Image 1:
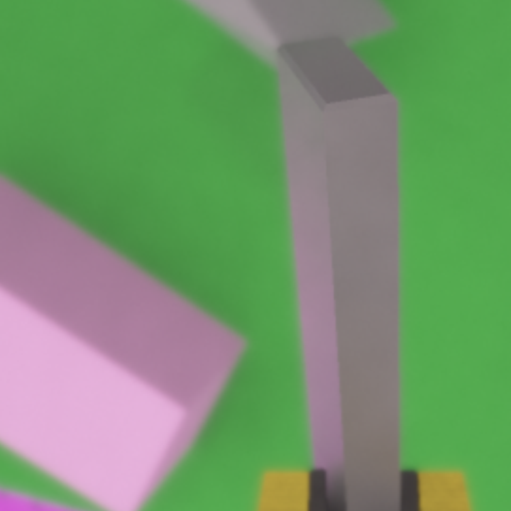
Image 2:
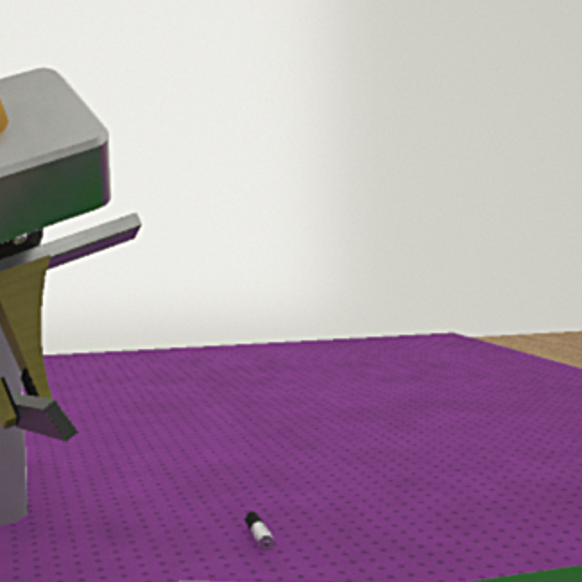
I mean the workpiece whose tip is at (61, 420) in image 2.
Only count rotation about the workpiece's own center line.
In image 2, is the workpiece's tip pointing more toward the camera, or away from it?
toward

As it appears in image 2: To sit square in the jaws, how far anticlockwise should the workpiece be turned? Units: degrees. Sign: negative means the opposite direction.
-15.8

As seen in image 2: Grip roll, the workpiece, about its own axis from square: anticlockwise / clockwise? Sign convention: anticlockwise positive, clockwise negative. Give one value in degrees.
15.8
